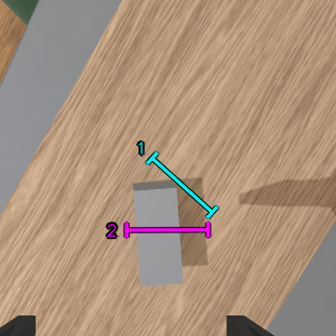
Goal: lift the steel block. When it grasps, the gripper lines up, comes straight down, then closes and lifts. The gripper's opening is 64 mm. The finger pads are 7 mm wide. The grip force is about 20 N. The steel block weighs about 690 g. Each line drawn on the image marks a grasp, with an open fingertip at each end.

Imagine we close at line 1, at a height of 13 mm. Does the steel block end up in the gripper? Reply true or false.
false
